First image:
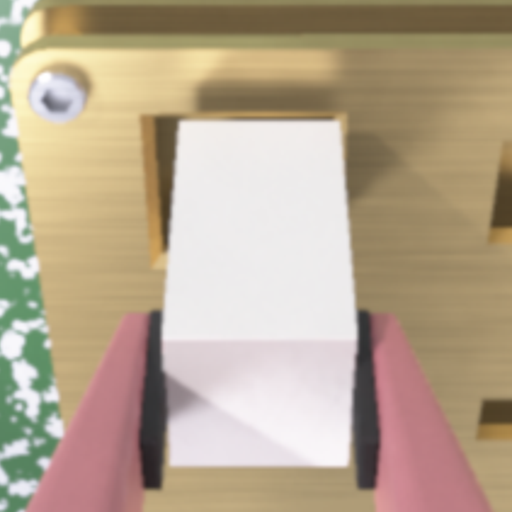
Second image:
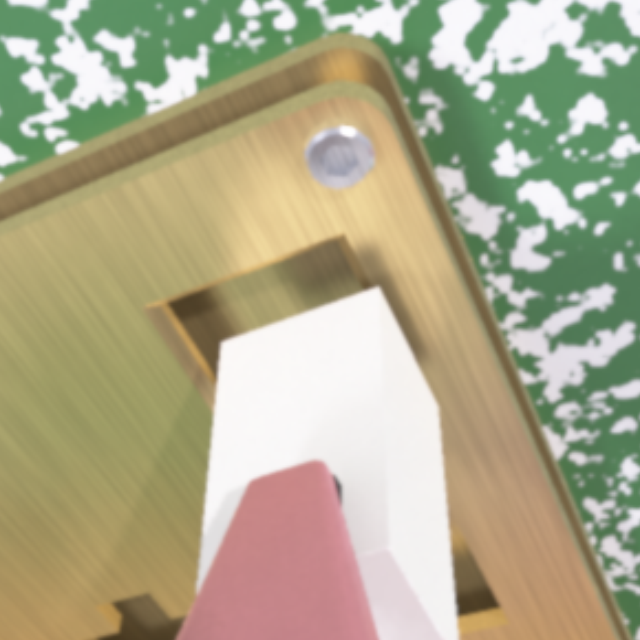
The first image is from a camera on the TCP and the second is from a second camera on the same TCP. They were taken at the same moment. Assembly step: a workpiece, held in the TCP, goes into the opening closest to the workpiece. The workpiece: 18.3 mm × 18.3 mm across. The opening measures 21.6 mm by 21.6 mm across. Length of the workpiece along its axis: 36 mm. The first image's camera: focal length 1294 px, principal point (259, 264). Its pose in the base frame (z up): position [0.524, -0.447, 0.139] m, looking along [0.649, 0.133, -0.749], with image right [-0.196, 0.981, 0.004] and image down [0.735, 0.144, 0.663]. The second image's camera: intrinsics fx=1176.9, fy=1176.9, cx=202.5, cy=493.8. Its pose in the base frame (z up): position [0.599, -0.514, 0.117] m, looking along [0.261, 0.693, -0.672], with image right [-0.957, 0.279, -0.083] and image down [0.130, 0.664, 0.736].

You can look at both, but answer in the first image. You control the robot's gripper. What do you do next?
Move the workpiece 1.9 mm left and 4.9 mm away from the camera. Then slide it straight in.

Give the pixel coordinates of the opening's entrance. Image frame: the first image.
(244, 194)

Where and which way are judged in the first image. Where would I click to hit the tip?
(259, 184)

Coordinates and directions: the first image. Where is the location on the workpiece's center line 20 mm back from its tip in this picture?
(259, 298)

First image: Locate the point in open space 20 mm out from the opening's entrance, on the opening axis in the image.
(243, 305)

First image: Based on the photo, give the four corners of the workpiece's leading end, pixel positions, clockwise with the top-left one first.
(179, 121), (339, 121), (333, 243), (185, 243)

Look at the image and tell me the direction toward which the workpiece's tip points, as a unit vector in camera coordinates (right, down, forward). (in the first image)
[0.00, -0.65, 0.76]

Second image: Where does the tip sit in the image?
(331, 374)

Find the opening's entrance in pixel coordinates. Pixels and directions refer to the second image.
(286, 350)

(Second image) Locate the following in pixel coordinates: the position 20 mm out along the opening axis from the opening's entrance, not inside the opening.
(279, 477)

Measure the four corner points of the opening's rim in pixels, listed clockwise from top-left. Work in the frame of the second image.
(158, 312), (336, 247), (408, 387), (243, 438)

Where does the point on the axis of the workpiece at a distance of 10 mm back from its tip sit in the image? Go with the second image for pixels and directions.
(331, 436)

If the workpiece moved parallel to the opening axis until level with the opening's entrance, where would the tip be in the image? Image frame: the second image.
(331, 349)

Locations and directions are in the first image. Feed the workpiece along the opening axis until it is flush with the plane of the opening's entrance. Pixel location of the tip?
(259, 163)

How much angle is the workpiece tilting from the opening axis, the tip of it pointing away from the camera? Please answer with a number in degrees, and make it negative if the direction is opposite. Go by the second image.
1

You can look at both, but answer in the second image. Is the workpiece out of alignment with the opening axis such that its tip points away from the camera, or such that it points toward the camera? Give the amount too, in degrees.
Away, 1 degree
